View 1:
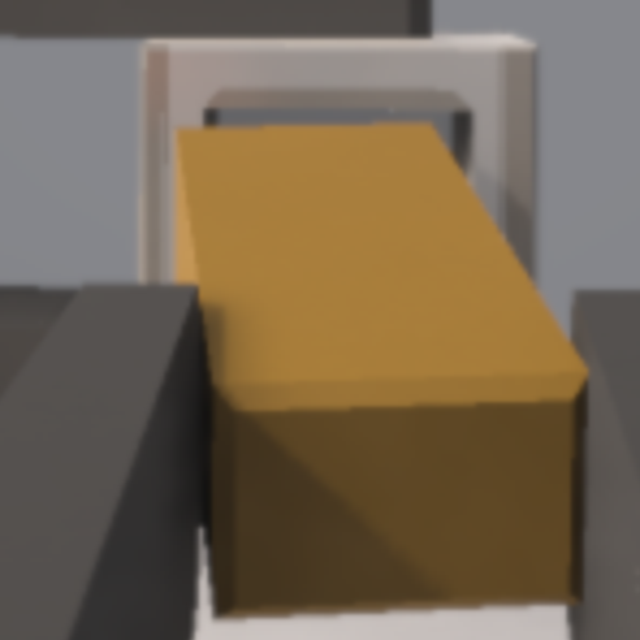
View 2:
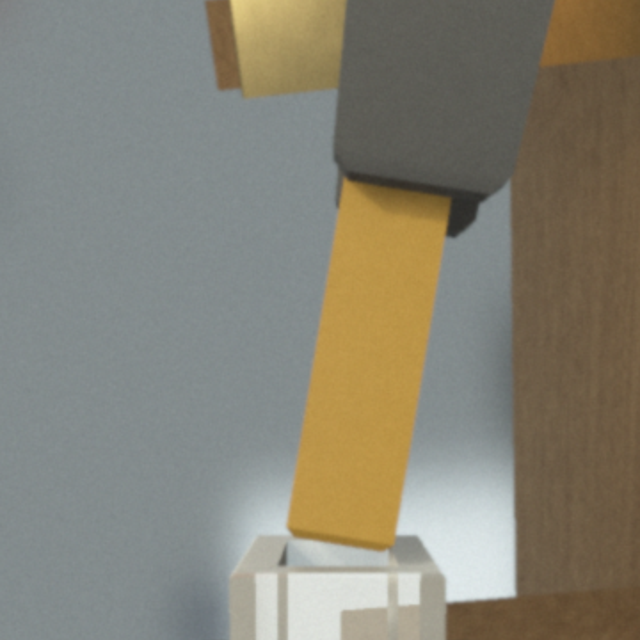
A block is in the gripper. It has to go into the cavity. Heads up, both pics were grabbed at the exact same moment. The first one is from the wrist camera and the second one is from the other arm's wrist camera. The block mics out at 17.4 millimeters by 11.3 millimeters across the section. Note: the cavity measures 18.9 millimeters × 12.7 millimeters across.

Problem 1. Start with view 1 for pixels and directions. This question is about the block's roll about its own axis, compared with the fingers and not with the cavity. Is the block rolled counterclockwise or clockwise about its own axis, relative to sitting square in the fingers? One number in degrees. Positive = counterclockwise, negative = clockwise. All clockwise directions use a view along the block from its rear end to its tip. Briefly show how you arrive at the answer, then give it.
Across its tip, its midline runs from [189, 205] to [414, 199]
Square in the fingers, that would run from [189, 205] to [414, 199]
So it's rolled about 0°
So: 0
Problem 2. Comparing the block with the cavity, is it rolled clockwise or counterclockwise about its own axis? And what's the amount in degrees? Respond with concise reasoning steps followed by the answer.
Across its tip, its midline runs from [189, 205] to [414, 199]
Matched to the cavity, that would run from [189, 204] to [414, 200]
So it's rolled about 0°
So: 0 degrees
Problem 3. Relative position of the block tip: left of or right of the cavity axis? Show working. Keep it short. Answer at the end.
Tip at [302, 202], cavity at [339, 200]
Gap along the axis ≈ 1.6 mm
Pushed straight in, it lands at [302, 199]
Its miss has a component of 36.6 px left
Scale that way ≈ 14.37 px/mm
Offset = 36.6 / 14.37 = 2.5 mm
So: left
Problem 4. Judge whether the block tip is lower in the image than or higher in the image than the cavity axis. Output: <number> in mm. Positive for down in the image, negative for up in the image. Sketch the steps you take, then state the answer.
Tip at [302, 202], cavity at [339, 200]
Gap along the axis ≈ 1.6 mm
Pushed straight in, it lands at [302, 199]
Its miss has a component of 0.8 px up in the image
Scale that way ≈ 14.48 px/mm
Offset = 0.8 / 14.48 = 0.1 mm
So: -0.1
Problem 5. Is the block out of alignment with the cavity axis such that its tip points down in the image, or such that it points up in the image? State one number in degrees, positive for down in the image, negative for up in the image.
-9
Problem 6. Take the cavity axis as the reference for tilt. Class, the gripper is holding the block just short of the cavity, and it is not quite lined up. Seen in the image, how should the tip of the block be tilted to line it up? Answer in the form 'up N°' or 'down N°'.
down 9°
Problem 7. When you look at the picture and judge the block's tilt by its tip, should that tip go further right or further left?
The tip should go further right.
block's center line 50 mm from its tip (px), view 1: [403, 500]
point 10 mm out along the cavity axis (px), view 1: [341, 217]
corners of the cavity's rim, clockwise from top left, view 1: [204, 108], [474, 109], [474, 292], [202, 292]
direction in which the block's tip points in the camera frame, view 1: [-0.12, -0.11, 0.99]
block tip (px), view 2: [337, 541]
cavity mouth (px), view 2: [337, 551]
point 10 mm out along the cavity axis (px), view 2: [337, 465]
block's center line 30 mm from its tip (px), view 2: [380, 279]
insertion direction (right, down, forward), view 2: [0.00, 1.00, 0.08]
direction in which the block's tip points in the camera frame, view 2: [-0.16, 0.99, -0.02]
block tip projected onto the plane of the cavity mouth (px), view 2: [337, 555]
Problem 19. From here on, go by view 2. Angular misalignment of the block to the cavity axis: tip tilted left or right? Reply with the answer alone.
left
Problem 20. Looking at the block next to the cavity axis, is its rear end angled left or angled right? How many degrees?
right, 9 degrees
